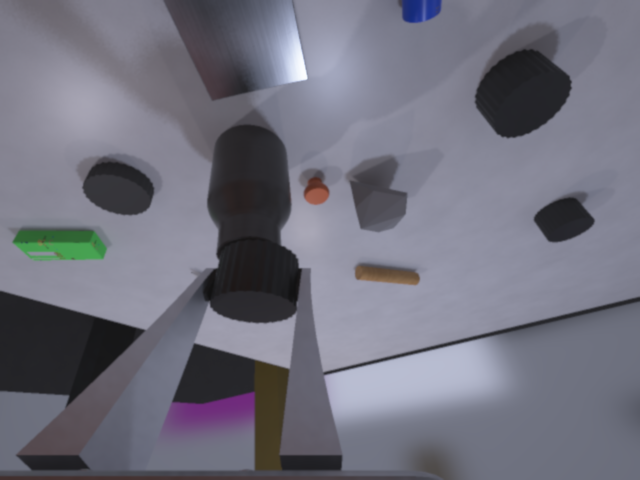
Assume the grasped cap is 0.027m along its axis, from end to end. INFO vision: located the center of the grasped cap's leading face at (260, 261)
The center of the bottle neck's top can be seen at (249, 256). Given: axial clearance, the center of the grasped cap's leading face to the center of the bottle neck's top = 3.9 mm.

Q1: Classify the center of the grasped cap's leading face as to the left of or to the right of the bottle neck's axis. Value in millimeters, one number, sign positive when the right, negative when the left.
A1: 5.7
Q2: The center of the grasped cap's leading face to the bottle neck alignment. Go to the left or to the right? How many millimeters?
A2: 5.7 mm left
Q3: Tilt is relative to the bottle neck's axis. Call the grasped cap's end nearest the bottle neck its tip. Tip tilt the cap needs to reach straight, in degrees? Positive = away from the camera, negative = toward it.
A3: +2°
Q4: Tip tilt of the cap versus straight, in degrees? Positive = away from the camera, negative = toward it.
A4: -2°
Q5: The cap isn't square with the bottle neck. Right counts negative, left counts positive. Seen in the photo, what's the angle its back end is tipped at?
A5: 7°
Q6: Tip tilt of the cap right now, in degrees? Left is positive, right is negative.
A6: -7°
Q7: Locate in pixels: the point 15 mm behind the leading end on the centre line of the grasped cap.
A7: (257, 286)
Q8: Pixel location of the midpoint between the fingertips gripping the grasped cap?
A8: (259, 272)
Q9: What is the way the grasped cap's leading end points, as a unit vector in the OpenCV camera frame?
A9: [0.00, -0.82, 0.57]
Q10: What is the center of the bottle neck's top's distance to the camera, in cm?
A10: 16.8 cm
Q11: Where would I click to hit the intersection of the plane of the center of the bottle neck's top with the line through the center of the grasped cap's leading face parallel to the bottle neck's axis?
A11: (260, 255)
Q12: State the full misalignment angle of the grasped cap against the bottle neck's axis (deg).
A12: 7
